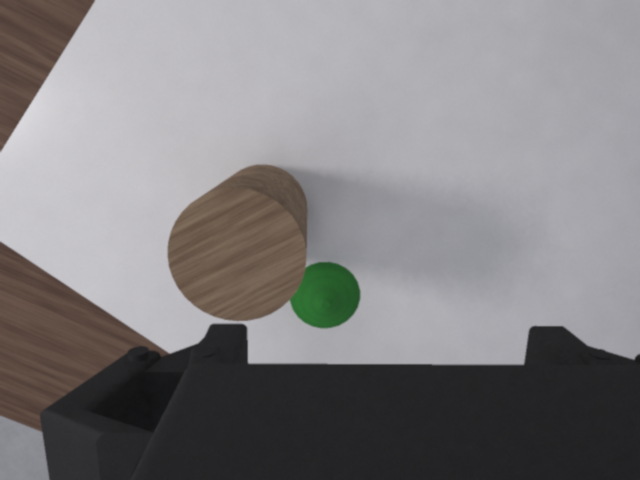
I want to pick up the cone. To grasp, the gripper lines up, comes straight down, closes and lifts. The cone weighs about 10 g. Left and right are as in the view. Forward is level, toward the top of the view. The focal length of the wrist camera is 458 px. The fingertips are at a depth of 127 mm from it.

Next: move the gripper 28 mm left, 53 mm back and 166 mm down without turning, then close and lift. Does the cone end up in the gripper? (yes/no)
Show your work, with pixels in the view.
Open fingertips: (240, 303) and (358, 304)
Their height above the table: 10 mm
Way in: clear.
The fingers overlap it by 6 mm from their tips.
They meet a corner or a slope.
That's too steep for friction to hold.
Answer: no
